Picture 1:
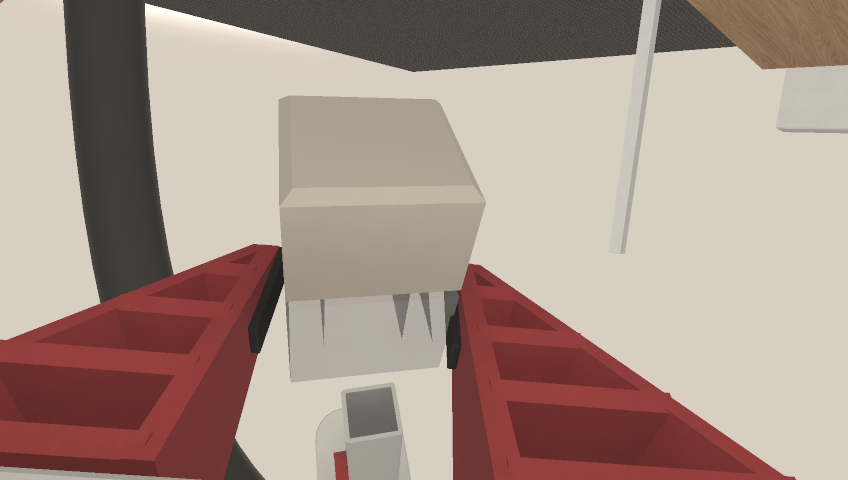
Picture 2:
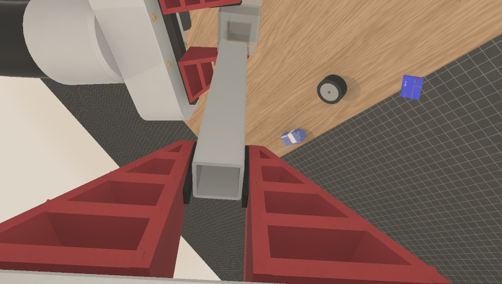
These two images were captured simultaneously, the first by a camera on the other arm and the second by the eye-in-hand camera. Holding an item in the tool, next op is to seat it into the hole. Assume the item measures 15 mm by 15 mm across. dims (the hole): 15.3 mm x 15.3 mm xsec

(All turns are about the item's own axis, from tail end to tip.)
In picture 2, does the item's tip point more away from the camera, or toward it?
away
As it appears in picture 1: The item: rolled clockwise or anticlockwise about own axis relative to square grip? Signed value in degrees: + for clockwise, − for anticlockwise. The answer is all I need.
0
